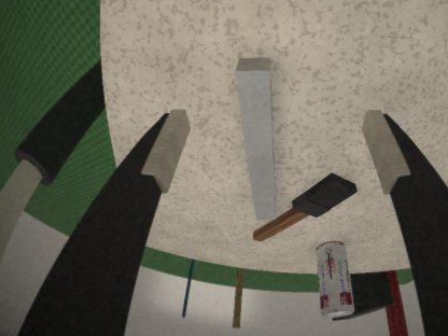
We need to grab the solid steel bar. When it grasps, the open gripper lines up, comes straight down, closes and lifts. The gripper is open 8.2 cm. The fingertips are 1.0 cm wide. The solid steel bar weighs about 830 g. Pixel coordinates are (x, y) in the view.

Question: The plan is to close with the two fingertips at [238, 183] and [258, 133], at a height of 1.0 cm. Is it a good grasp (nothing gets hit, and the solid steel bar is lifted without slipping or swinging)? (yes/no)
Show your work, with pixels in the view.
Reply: Way in: a finger hits the solid steel bar at [264, 142].
Answer: no
